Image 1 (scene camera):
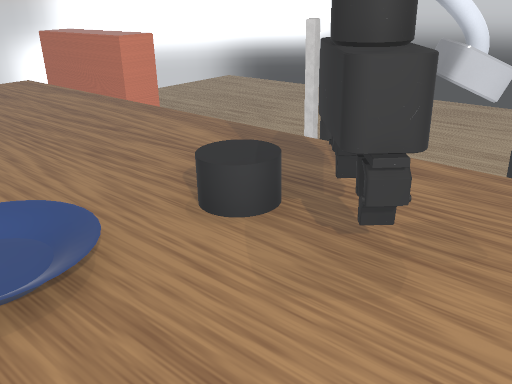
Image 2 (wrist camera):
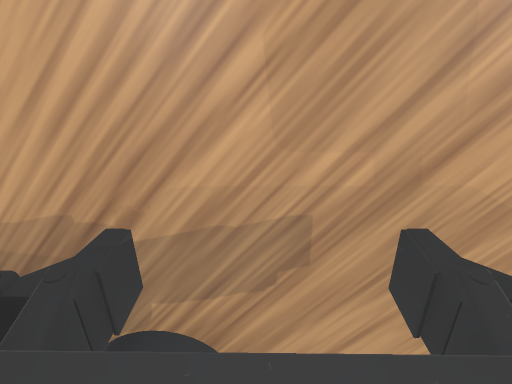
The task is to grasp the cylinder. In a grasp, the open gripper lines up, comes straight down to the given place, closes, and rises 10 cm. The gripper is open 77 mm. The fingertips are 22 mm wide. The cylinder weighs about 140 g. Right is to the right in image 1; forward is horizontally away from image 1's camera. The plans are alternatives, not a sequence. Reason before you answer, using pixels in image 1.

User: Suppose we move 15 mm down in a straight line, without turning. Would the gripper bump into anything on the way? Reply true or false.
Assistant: Path of the gripper's tip: [361, 196] to [359, 216]
Height above the table: 21 mm to 5 mm
Nothing is in the way.
Answer: false

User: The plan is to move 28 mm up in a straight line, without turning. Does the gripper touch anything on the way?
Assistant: Path of the gripper's tip: [361, 196] to [363, 159]
Height above the table: 21 mm to 49 mm
Nothing is in the way.
Answer: No

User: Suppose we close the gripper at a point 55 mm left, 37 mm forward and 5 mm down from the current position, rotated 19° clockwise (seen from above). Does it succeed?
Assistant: Open fingertips: [267, 205] and [293, 170]
Their height above the table: 15 mm
Way in: clear.
The fingers overlap it by 27 mm from their tips.
They meet a corner or a slope.
That's too steep for friction to hold.
Answer: No.

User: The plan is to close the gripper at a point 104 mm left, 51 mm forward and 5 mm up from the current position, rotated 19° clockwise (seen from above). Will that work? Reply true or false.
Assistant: Open fingertips: [202, 186] and [237, 155]
Their height above the table: 25 mm
Way in: clear.
The fingers overlap it by 17 mm from their tips.
Width at the pads: 67 mm
Once gripped, the pads press on it about 5° from head-on.
Weight: about 140 g
Center of mass: [239, 176], 14 mm horizontally from the middle of where it's gripped
The pads can hold that.
Answer: true

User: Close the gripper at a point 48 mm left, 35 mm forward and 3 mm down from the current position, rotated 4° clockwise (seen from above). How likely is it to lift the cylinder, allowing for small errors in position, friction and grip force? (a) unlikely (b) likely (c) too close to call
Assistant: Open fingertips: [291, 203] and [290, 168]
Their height above the table: 18 mm
Way in: clear.
The fingers overlap it by 24 mm from their tips.
They meet a corner or a slope.
That's too steep for friction to hold.
Answer: a

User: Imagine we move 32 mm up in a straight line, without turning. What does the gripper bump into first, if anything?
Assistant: Path of the gripper's tip: [361, 196] to [363, 154]
Height above the table: 21 mm to 53 mm
Nothing is in the way.
Answer: Nothing
